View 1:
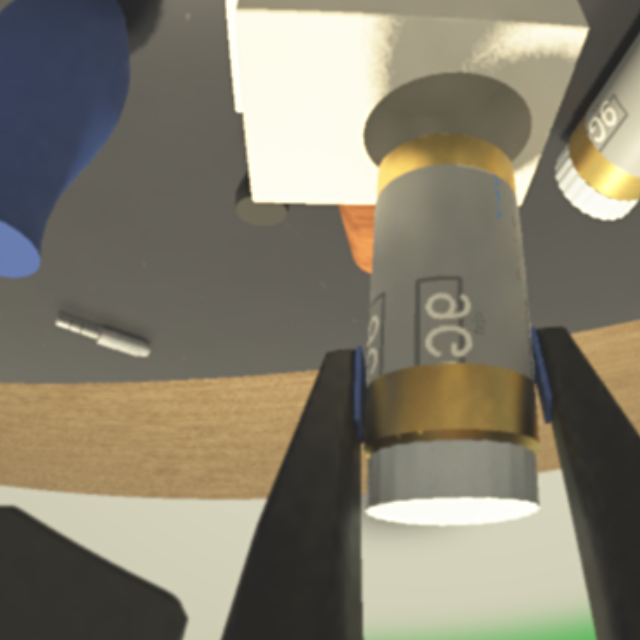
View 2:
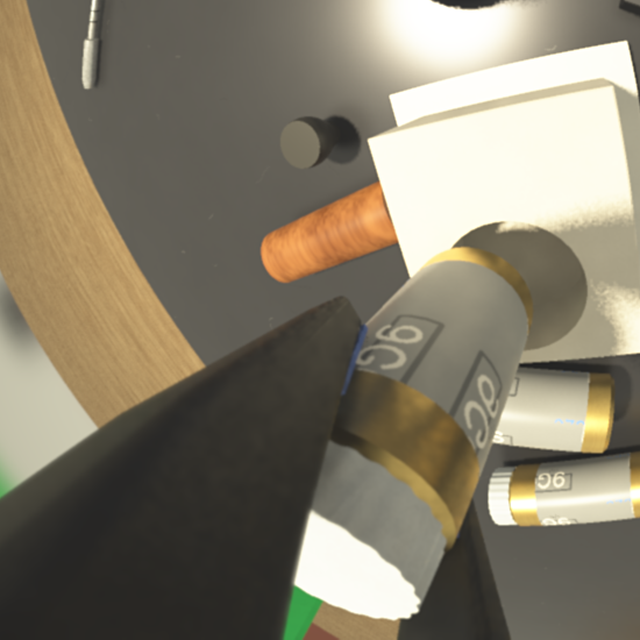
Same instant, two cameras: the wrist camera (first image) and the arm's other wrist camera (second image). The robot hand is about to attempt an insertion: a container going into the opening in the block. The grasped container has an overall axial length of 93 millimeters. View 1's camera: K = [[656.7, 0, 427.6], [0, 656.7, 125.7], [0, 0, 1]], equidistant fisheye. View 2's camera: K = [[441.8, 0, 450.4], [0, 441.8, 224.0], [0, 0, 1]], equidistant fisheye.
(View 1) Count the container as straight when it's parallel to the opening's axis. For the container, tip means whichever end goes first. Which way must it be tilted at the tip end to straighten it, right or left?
left

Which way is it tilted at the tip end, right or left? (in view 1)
right

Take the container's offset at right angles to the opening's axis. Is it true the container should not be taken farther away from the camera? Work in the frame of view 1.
Yes

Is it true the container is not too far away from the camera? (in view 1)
No

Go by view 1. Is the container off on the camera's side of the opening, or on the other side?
the other side

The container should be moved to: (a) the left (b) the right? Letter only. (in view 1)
b
